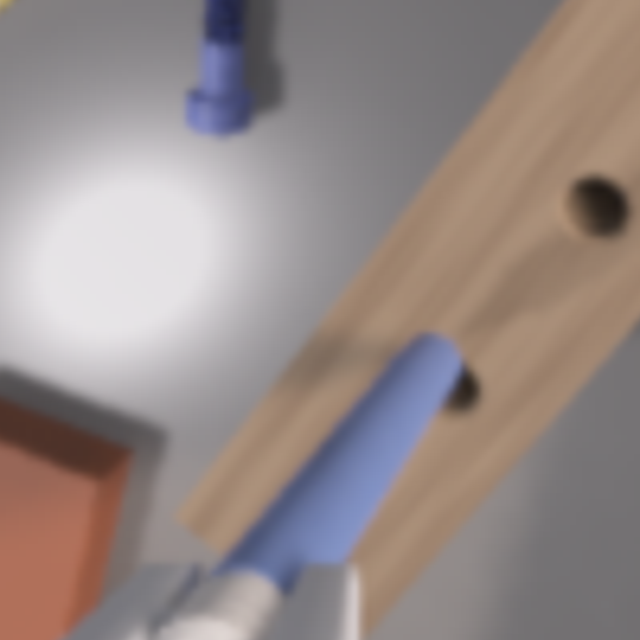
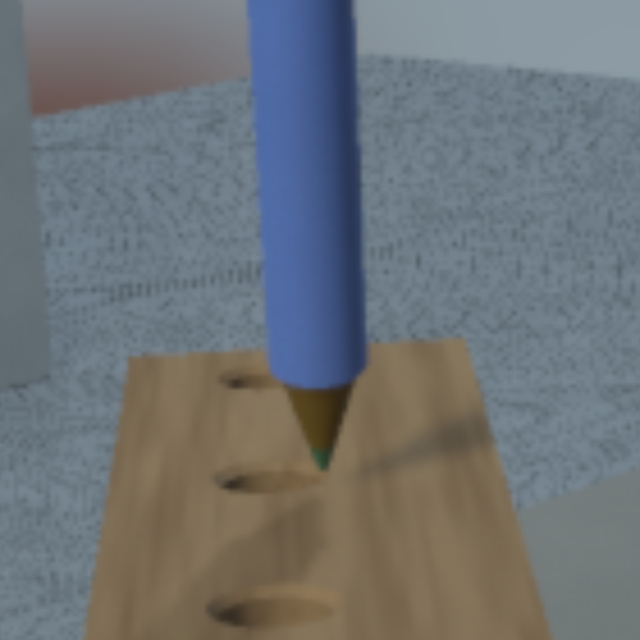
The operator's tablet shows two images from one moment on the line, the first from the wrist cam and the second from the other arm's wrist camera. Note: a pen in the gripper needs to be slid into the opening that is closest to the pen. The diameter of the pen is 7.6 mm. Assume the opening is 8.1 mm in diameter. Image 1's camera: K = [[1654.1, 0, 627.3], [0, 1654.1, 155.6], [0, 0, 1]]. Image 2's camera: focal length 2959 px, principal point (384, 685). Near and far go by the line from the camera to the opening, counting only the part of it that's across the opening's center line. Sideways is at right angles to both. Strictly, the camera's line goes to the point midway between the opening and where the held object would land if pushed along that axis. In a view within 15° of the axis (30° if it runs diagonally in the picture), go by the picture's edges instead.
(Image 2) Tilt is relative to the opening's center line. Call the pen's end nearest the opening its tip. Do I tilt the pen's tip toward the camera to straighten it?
Yes.

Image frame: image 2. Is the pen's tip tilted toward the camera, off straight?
No.

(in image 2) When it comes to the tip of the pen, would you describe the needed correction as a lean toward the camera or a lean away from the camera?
Toward

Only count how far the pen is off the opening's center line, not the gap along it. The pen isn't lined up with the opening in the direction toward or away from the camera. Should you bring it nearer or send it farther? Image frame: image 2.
Farther

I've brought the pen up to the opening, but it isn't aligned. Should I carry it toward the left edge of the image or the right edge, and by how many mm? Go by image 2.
The left edge, 4.1 mm

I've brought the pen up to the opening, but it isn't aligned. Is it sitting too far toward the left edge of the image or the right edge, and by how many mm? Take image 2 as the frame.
The right edge, 4.1 mm
